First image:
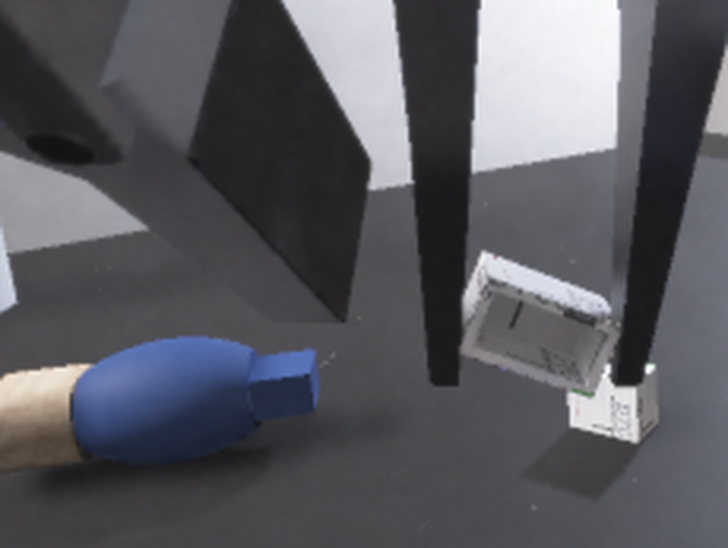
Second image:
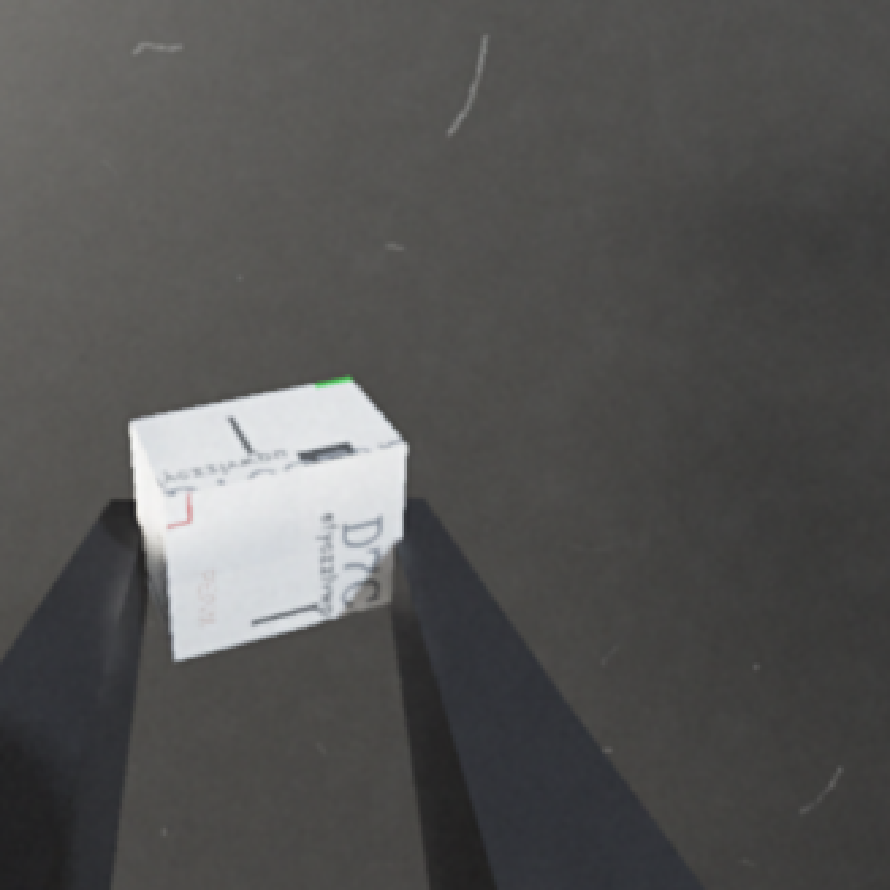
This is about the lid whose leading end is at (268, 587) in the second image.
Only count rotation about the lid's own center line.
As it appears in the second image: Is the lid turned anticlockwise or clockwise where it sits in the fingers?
Anticlockwise
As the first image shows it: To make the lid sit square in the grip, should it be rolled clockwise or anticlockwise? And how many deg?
Anticlockwise, 19 degrees
